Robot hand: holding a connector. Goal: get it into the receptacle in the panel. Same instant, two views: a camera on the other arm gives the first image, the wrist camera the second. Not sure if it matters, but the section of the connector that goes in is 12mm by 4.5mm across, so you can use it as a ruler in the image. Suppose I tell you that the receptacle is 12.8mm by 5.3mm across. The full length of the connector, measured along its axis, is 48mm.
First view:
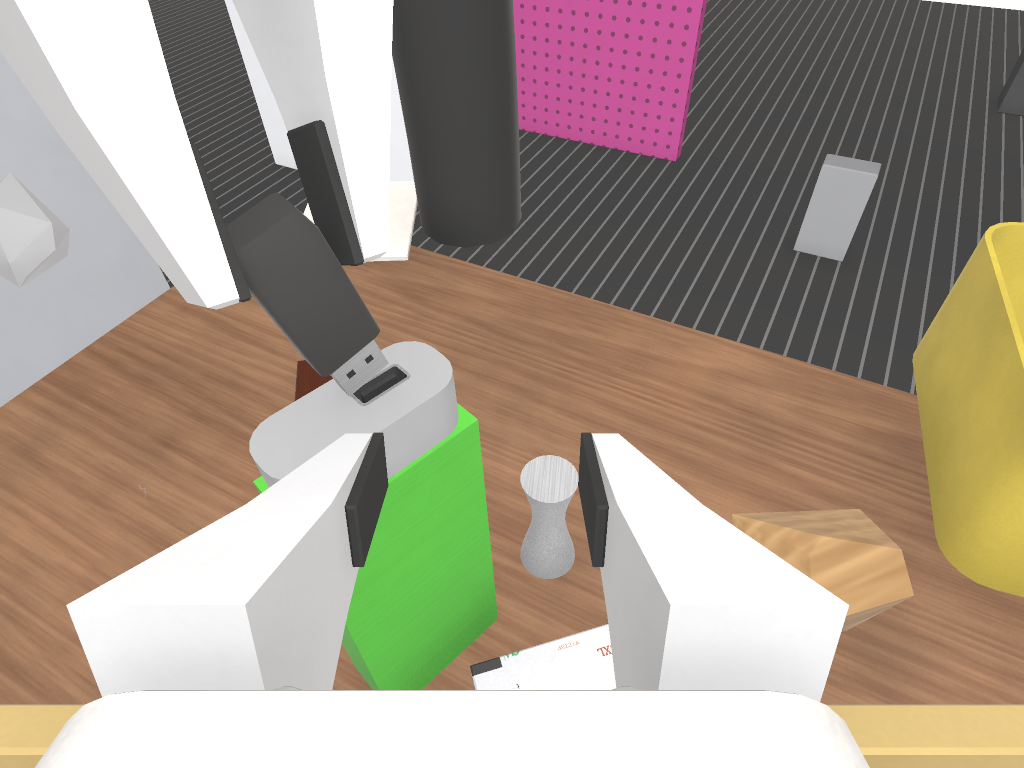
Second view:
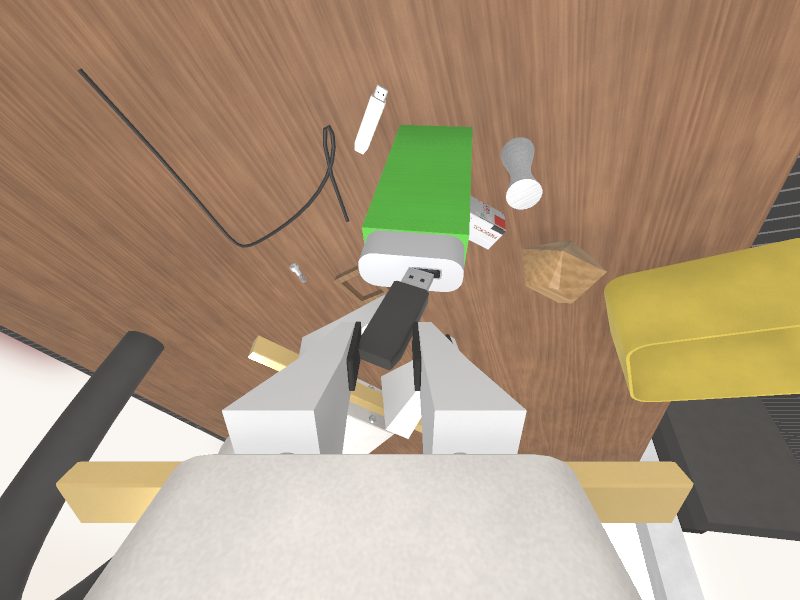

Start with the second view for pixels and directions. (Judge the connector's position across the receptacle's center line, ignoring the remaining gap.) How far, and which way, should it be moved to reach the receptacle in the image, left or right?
2 mm right

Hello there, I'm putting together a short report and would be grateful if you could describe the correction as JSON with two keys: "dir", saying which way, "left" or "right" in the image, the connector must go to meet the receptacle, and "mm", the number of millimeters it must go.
{"dir": "right", "mm": 2}

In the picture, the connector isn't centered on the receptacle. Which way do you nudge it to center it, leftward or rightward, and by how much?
Rightward, 2 mm

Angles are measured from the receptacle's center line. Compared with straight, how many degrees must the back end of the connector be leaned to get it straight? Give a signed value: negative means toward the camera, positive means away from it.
-2°

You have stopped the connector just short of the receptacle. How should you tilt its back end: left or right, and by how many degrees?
Right, 14°

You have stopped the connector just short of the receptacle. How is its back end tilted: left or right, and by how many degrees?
Left, 14°

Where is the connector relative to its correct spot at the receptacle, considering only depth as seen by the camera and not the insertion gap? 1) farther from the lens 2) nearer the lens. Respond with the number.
2

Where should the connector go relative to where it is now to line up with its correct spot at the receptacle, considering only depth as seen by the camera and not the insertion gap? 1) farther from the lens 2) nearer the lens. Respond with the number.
1
